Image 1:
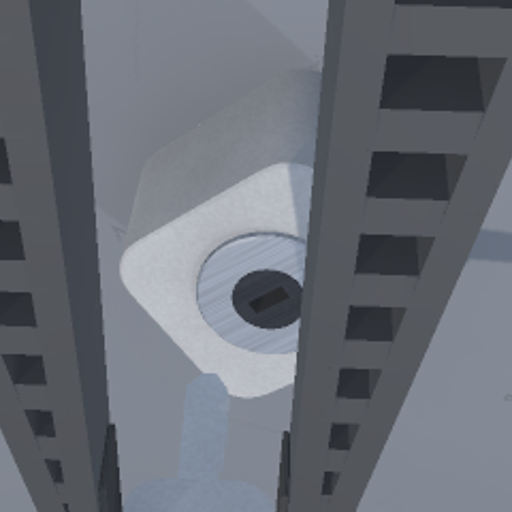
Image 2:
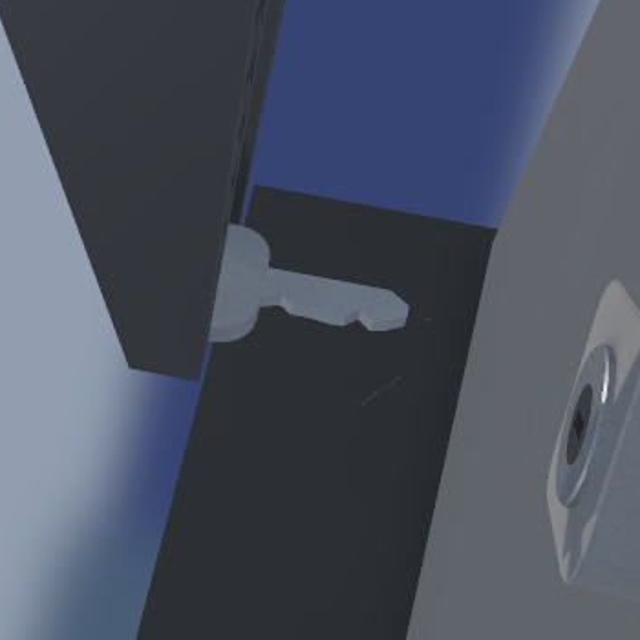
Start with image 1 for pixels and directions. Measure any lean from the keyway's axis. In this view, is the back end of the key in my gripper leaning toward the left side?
No
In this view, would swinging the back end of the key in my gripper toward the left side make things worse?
No
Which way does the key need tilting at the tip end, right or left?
Right
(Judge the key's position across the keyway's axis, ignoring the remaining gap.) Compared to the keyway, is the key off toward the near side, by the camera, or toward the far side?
Toward the near side, 8.3 mm.
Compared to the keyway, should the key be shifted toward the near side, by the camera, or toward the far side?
Toward the far side, 8.3 mm.
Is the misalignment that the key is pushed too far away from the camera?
No
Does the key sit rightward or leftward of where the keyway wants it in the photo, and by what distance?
Leftward, 7.4 mm
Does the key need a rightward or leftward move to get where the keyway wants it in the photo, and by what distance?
Rightward, 7.4 mm
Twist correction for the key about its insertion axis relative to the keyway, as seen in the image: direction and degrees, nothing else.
counterclockwise 37°
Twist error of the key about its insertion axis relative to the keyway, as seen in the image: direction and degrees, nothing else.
clockwise 37°
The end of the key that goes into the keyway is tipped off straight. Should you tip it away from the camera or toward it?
toward
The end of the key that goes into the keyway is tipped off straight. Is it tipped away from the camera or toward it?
away
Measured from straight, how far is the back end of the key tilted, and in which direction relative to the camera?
4°, toward the camera
